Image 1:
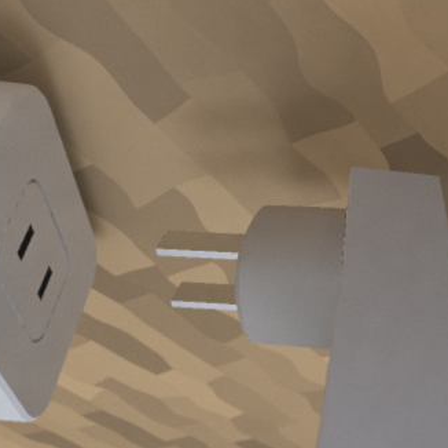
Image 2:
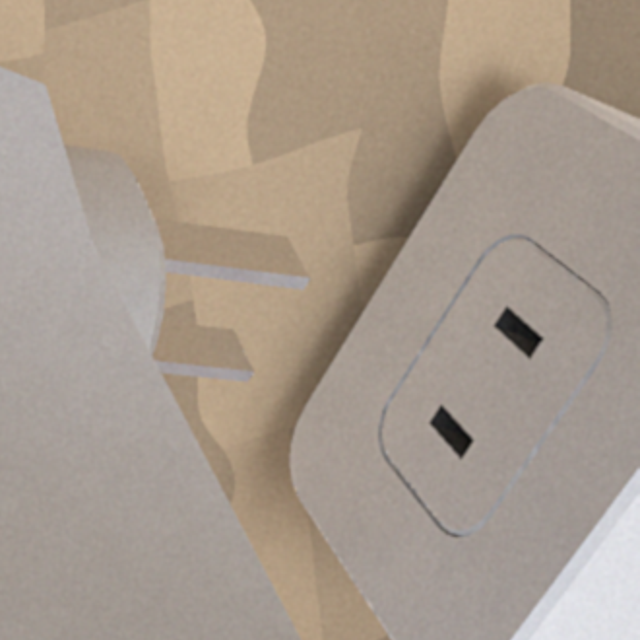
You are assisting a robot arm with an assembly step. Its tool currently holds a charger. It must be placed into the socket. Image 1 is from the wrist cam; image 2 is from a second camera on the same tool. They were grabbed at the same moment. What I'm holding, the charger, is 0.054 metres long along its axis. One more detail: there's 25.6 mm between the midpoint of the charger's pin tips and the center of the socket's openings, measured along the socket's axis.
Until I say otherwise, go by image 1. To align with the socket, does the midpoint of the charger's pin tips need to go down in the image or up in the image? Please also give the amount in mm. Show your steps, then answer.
Tip at (168, 268), socket at (35, 263)
Gap along the axis ≈ 25.6 mm
Pushed straight in, it lands at (36, 256)
Its miss has a component of 6.8 px up in the image
Scale that way ≈ 5.09 px/mm
Offset = 6.8 / 5.09 = 1.3 mm
Answer: Down, 1.3 mm

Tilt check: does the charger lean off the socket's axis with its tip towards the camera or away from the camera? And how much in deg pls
Away, 11°

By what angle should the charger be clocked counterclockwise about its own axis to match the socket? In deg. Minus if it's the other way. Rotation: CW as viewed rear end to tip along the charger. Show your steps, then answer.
Across its tip, its midline runs from (160, 239) to (176, 296)
Matched to the socket, that would run from (156, 245) to (179, 290)
So it's rolled about 14° clockwise
Answer: +14

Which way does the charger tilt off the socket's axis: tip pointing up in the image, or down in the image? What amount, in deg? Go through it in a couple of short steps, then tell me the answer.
Tip at (168, 268)
30 mm back along its center line: (315, 276)
If it were straight, that would be at (318, 283)
The difference has a component of 5.4 px up in the image
At about 5.04 px/mm, that's 5.4 / 5.04 = 1.1 mm
Its rear end leans asin(1.1 / 30) = 2° that way, so its tip points down in the image
Answer: Down, 2°
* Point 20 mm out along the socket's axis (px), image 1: (139, 273)
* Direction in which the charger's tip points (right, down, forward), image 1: [-0.99, -0.06, 0.12]
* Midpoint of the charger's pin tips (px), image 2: (270, 310)
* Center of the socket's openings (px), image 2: (484, 382)
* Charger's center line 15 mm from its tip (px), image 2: (135, 294)
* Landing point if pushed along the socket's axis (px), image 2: (474, 384)

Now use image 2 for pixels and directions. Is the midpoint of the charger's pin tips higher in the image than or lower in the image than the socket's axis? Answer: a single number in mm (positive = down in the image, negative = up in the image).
+0.5

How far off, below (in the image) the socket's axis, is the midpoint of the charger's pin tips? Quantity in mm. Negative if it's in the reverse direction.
+0.5

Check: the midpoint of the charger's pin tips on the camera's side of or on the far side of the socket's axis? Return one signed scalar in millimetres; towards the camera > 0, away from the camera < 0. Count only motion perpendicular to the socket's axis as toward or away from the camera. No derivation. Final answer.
-1.3

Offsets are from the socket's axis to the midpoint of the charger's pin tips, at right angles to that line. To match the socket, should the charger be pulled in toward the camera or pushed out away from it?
Pulled in
